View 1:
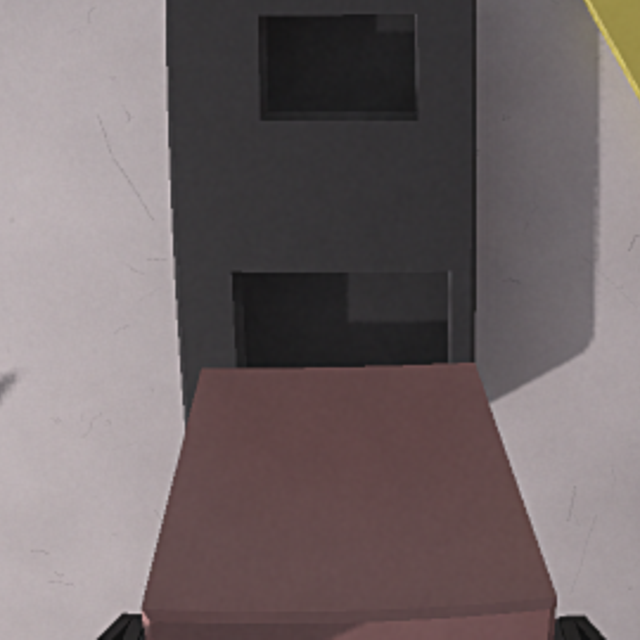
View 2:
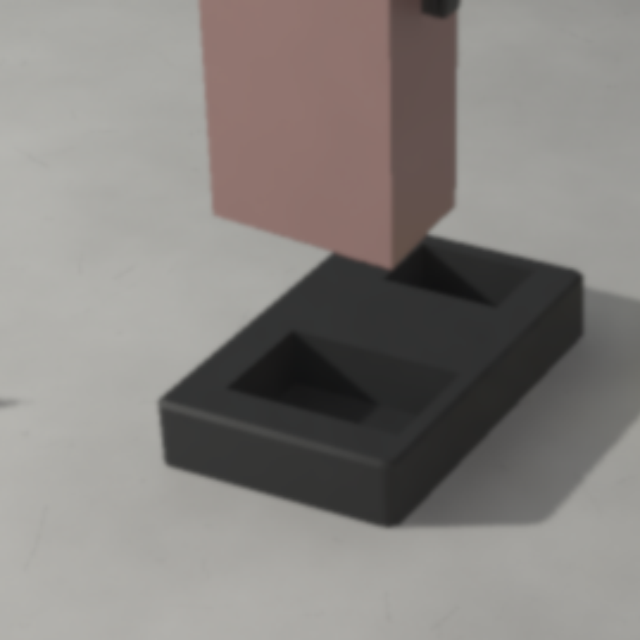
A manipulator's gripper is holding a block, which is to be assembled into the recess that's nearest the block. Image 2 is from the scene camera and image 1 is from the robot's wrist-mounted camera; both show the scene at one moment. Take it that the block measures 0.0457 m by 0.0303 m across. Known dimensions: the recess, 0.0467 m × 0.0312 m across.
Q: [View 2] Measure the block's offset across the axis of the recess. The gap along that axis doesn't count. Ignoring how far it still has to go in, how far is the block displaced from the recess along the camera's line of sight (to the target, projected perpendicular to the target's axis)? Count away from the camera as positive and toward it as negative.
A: -2.4 mm

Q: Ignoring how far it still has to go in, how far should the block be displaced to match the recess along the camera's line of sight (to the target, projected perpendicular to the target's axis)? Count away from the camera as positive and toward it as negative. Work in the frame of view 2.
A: +2.4 mm

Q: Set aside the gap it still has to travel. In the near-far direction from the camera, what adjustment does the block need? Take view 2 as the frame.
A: Move it farther from the camera.

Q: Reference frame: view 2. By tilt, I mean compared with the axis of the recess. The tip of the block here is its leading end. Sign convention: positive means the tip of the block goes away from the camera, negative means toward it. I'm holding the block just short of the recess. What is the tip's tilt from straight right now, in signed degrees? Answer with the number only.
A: 4.4

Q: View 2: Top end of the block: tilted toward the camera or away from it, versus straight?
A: Toward
